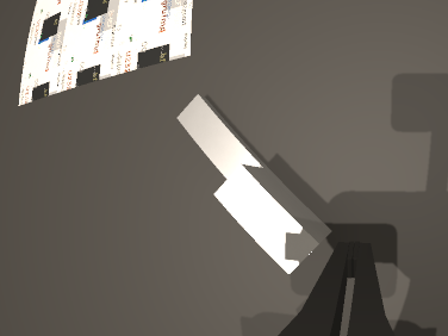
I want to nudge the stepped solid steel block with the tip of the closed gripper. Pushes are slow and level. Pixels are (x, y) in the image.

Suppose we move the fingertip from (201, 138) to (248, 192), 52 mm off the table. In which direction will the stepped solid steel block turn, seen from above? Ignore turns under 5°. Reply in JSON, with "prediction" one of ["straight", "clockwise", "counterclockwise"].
{"prediction": "straight"}
